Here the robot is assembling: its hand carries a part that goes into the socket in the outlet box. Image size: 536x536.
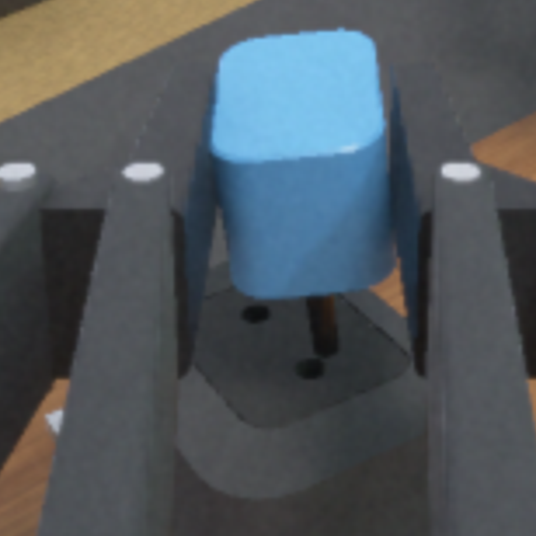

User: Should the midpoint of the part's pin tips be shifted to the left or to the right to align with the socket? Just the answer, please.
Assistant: left

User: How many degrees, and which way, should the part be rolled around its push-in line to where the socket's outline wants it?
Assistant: 31° counterclockwise.

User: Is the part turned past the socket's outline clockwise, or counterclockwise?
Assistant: clockwise

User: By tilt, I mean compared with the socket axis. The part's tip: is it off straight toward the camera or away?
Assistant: Away, by 4°.

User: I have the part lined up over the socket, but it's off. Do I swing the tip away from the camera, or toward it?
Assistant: Toward the camera.

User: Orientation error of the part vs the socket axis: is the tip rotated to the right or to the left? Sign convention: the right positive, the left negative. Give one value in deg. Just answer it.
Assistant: +4

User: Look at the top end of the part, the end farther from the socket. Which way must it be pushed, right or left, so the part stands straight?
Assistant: Right
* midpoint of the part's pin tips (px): (325, 313)
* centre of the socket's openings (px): (282, 340)
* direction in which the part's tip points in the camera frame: [0.11, 0.90, 0.43]
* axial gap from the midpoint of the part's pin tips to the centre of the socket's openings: 5.2 mm
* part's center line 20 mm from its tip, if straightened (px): (320, 211)
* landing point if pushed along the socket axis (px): (327, 339)
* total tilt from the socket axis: 5°
